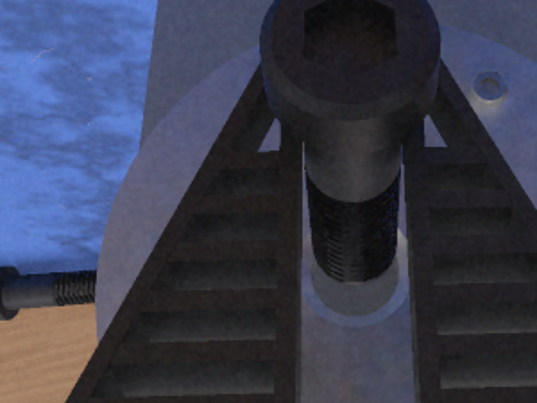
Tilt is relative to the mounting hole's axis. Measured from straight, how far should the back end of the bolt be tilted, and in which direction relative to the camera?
2°, toward the camera

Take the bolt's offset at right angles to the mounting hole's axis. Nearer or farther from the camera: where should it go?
farther
